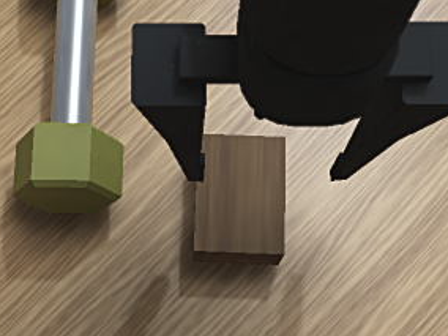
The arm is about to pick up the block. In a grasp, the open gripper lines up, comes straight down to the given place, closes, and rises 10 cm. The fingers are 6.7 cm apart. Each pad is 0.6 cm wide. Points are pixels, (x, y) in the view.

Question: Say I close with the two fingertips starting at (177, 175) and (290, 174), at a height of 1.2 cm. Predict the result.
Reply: It's held firmly, and lifts cleanly.
